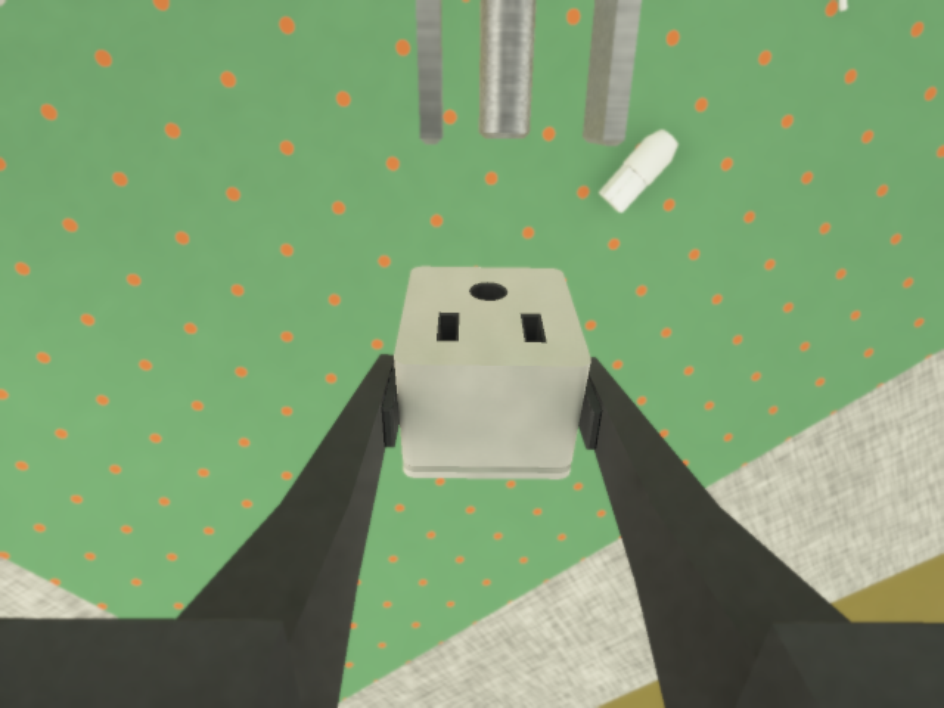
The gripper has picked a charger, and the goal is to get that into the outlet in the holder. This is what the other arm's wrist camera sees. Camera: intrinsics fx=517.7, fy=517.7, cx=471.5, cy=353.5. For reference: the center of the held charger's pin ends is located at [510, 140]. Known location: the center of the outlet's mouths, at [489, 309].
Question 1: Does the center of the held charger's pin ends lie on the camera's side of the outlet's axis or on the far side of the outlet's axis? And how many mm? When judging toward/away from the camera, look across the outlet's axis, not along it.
24.7 mm to the camera's side
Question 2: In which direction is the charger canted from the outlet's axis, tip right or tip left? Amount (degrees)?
1° right
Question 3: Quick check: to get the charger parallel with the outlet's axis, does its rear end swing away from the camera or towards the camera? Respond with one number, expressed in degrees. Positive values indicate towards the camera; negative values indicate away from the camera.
11
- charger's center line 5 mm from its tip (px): [513, 73]
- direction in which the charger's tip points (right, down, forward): [-0.01, 0.91, 0.41]
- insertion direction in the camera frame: [-0.02, 0.81, 0.58]
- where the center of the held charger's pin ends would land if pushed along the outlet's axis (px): [494, 416]
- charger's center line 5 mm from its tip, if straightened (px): [514, 73]
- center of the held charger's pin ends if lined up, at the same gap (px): [499, 90]
